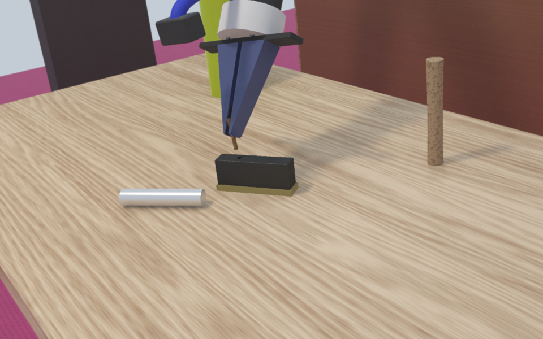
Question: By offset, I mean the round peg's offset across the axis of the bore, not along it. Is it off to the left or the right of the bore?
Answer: left
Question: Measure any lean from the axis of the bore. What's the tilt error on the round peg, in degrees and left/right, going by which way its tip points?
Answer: 6.3° right
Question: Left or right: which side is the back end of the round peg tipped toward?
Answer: Left
